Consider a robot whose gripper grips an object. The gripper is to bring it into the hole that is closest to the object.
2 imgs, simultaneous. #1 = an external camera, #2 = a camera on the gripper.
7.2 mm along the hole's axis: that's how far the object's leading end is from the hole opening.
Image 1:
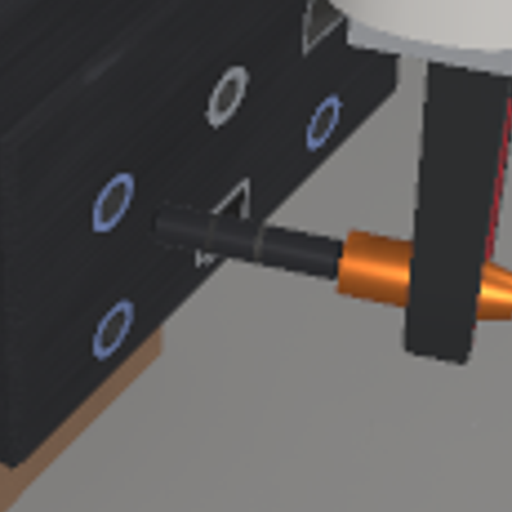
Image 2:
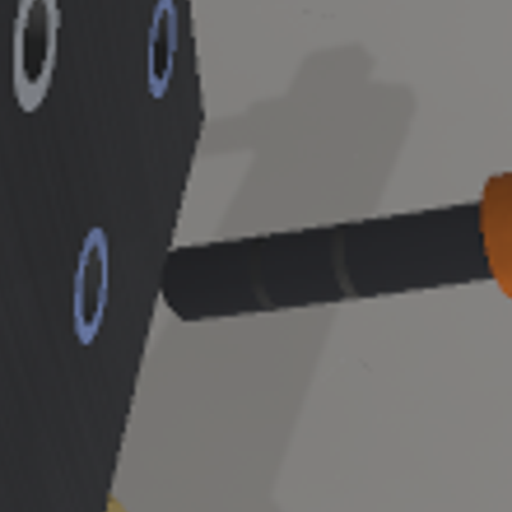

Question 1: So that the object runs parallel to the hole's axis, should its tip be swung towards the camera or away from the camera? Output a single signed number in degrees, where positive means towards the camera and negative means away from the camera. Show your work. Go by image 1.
If it were straight, the object would be seen about 66° from end-on
It's seen about 80° from end-on
Its back end leans 80 - 66 = 14° away from the camera, so its tip points towards the camera
Answer: -14

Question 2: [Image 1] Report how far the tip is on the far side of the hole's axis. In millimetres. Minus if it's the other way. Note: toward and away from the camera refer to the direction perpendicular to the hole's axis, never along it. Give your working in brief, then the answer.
Image 1: tip at [153, 221], hole at [112, 202]
Image 2: tip at [172, 286], hole at [91, 285]
Let g be the gap along the axis, d the offset away from image 1's camera, and s the offset downward in image 1
s ≈ -0.4 mm
In image 1 it looks 6.9 mm out along the axis: 0.9 g + 0.43 d = 6.9
In image 2 it looks -0.8 mm across the axis (down is positive): -1.0 d - 0.06 s = -0.8
Solving: g = 7.3 mm, d = 0.8 mm
Answer: 0.8

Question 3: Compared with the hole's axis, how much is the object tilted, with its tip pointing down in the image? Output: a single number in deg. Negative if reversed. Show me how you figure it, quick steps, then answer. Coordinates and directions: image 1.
Tip at [153, 221]
50 mm back along its center line: [473, 288]
If it were straight, that would be at [428, 370]
The difference has a component of 95.2 px up in the image
At about 6.8 px/mm, that's 95.2 / 6.8 = 14.0 mm
Its back end leans asin(14.0 / 50) = 16° that way, so its tip points down in the image
Answer: 16
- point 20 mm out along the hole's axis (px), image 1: [217, 259]
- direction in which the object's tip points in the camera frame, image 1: [-0.97, -0.18, 0.16]
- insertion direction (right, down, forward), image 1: [-0.82, -0.38, 0.44]
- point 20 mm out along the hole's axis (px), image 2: [321, 312]
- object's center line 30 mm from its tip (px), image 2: [504, 237]
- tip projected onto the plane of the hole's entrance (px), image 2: [91, 275]
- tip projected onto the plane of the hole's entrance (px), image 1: [116, 201]

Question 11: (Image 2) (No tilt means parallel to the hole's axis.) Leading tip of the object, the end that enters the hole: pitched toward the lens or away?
Away
